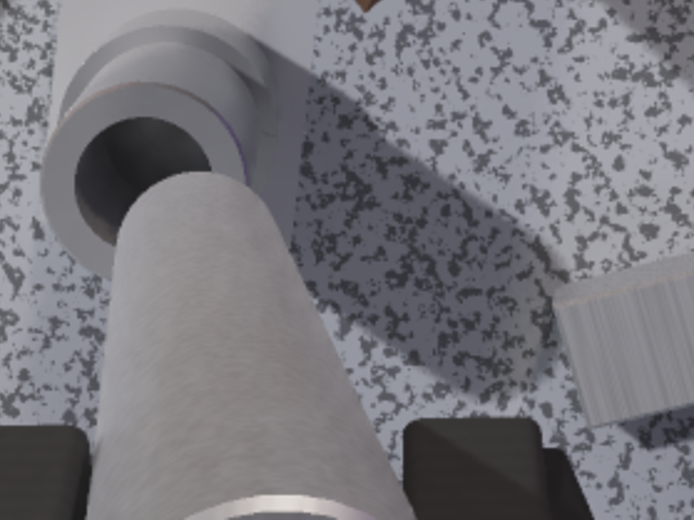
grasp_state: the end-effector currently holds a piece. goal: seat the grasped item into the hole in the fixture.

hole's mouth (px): (143, 185)
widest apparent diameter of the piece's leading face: 166 px
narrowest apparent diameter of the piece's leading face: 161 px
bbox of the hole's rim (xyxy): [74, 117, 213, 253]
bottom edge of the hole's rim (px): (144, 253)
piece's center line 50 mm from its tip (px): (221, 388)
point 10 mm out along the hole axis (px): (132, 209)
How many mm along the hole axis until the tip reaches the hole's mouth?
Hard to tell from nearly end-on: about 23 to 44 mm. A look from the side would help.
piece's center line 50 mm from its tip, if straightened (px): (128, 489)
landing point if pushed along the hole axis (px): (229, 150)
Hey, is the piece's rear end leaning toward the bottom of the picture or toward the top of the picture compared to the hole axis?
up
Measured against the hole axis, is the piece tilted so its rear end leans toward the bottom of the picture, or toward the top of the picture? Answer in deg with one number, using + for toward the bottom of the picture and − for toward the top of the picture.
-6
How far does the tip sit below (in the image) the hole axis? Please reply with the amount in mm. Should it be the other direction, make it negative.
-3.6
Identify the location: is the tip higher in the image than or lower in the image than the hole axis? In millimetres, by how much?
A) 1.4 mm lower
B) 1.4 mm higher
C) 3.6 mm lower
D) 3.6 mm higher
D
